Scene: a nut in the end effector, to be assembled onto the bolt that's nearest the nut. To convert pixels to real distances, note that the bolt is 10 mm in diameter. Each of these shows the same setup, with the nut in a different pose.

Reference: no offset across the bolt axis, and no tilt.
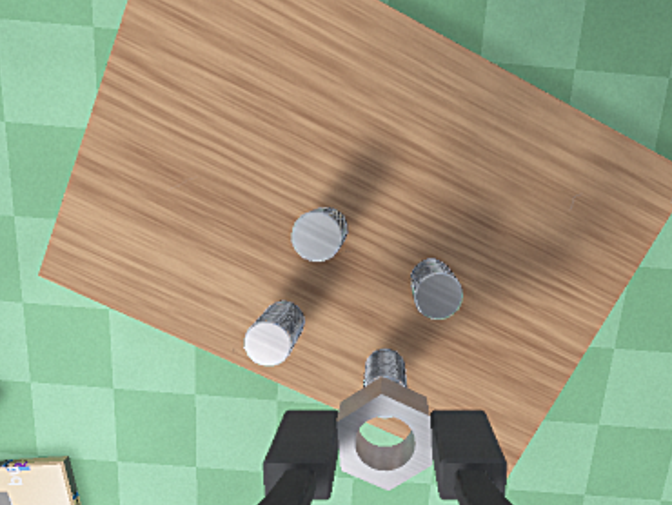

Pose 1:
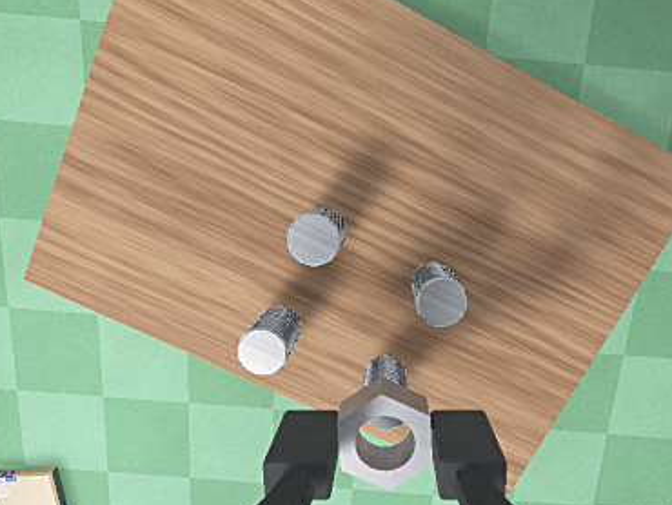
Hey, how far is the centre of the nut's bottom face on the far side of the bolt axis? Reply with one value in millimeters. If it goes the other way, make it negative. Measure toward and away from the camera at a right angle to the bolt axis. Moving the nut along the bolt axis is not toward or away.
0
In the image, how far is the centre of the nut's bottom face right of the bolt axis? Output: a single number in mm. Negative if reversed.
0
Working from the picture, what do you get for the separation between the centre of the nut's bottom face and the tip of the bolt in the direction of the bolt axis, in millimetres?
6 mm
